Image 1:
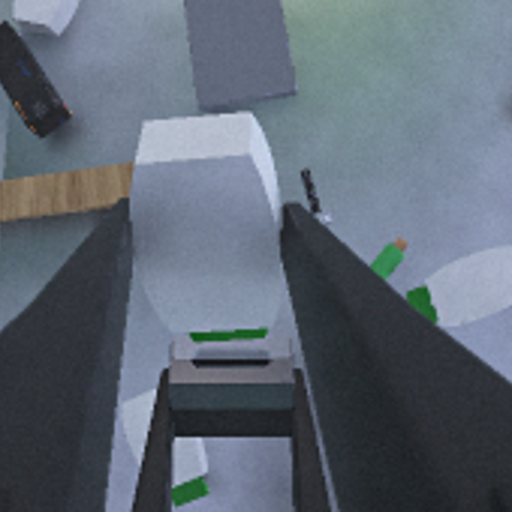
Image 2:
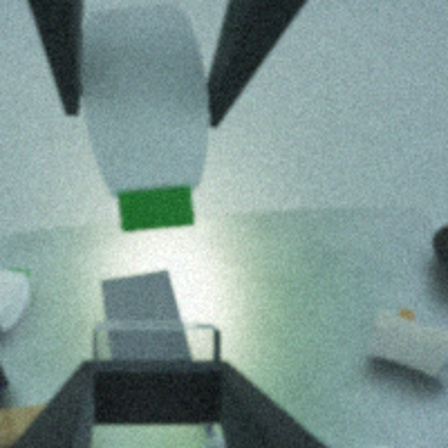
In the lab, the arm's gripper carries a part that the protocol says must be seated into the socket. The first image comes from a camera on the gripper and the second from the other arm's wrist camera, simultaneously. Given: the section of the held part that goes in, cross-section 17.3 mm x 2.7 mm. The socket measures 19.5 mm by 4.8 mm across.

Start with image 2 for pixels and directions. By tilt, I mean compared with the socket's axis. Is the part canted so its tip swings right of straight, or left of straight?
Right

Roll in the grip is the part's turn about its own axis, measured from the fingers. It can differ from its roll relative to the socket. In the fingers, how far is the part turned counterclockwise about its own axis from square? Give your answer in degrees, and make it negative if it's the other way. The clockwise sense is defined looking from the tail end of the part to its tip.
-4

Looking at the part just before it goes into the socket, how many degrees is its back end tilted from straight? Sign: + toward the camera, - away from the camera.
-2°

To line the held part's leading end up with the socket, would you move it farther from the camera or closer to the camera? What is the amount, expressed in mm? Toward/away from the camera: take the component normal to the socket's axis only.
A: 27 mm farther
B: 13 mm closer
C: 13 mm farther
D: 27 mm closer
C

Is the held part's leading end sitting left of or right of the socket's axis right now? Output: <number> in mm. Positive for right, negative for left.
0

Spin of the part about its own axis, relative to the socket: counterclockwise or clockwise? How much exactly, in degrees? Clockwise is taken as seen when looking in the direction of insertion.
1° clockwise
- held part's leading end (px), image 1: (229, 336)
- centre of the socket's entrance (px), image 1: (231, 358)
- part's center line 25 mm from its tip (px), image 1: (214, 252)
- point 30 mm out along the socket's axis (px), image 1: (229, 275)
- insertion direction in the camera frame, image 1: [0.03, 0.76, 0.64]
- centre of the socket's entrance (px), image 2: (156, 325)
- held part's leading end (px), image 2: (158, 229)
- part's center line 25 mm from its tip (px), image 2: (147, 125)
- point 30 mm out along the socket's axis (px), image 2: (156, 207)
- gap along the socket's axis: 24 mm
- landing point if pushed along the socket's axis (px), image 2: (158, 331)
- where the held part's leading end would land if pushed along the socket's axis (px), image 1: (230, 399)
